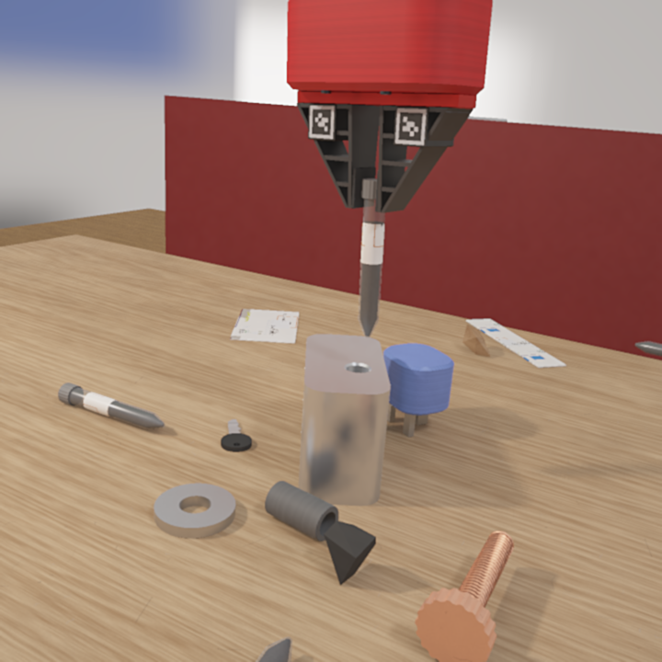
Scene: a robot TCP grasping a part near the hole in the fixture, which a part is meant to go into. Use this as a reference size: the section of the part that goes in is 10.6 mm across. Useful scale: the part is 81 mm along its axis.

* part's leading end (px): [367, 337]
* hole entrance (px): [357, 367]
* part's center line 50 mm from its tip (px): [372, 242]
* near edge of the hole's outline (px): [357, 372]
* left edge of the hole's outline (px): [346, 366]
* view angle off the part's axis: 72.3°
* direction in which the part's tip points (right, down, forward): [-0.04, 0.96, 0.29]
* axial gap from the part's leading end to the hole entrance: 18 mm
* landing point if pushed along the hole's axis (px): [364, 369]
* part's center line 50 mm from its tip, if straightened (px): [375, 242]
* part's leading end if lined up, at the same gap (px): [360, 336]
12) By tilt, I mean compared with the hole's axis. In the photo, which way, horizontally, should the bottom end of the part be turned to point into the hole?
Left
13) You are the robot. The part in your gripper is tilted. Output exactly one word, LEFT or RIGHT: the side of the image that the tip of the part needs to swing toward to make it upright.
LEFT
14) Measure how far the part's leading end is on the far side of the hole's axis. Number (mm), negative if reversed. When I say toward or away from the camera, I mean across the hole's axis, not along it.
-1
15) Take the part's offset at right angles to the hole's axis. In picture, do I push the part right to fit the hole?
No
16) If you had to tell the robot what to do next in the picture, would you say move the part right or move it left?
I'd say move it left.
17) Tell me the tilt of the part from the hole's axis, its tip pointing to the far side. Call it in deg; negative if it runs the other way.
-1.1
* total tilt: 2.0°
